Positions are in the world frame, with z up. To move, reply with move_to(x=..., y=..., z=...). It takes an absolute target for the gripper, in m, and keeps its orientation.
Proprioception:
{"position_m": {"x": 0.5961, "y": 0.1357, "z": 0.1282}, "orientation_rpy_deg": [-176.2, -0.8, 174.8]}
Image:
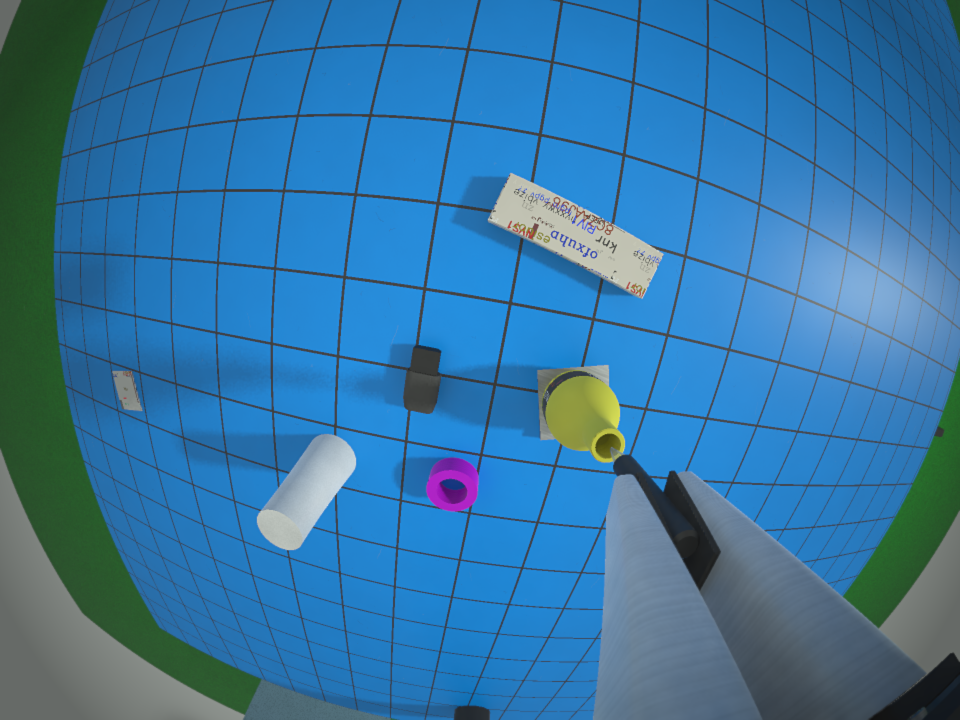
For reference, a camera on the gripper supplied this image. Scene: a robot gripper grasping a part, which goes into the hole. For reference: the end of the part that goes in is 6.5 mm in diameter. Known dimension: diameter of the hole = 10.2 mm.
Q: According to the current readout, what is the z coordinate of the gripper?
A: 0.1282 m
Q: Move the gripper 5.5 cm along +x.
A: move_to(x=0.6511, y=0.1357, z=0.1282)
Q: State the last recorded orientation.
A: [-176.2, -0.8, 174.8]
